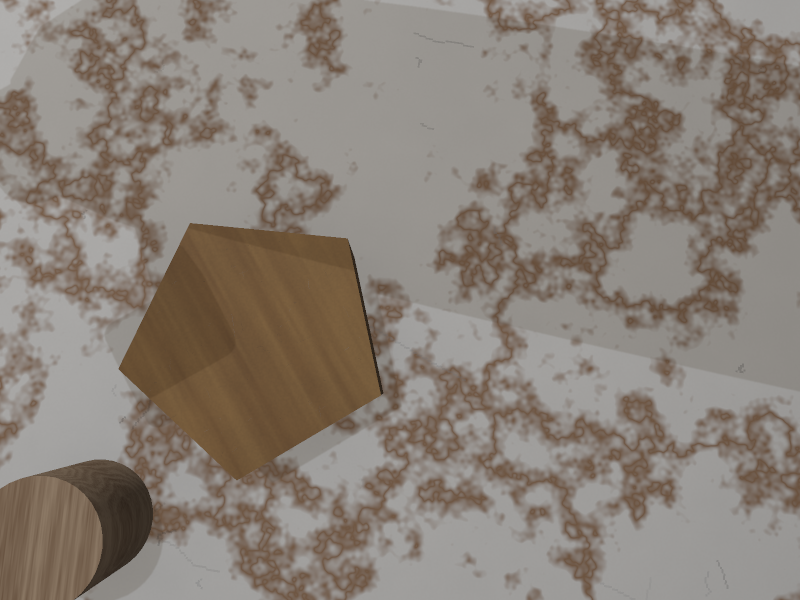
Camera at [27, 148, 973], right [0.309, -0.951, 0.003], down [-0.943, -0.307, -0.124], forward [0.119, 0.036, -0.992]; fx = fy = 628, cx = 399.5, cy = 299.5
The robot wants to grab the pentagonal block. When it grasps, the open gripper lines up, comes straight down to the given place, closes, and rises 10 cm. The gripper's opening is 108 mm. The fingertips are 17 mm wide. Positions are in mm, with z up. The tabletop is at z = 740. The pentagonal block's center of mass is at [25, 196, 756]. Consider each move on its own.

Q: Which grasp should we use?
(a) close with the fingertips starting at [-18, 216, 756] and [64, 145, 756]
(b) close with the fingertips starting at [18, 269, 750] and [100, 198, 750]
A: (a)
